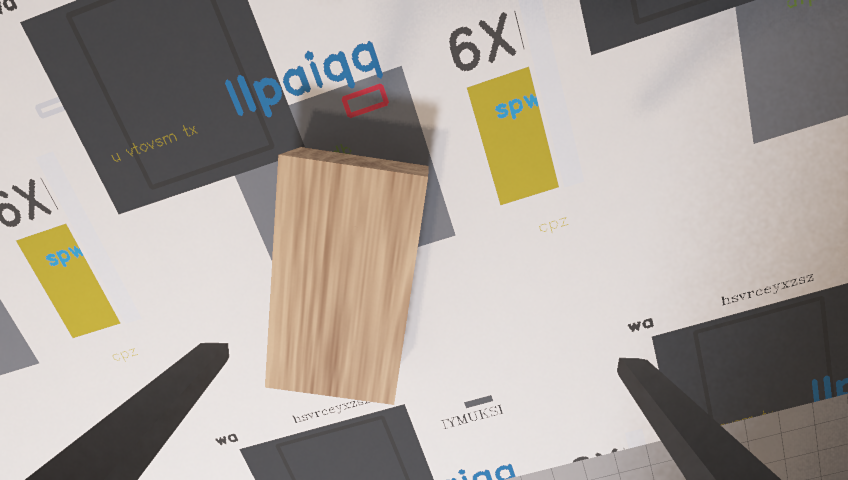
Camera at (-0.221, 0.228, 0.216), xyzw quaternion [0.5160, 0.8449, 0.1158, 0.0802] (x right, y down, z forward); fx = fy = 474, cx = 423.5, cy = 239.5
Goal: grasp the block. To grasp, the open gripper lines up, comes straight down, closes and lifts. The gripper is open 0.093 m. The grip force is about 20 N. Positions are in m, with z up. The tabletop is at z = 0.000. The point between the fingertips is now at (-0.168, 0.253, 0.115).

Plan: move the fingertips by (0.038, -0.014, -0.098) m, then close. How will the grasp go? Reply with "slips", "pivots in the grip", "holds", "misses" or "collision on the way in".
holds
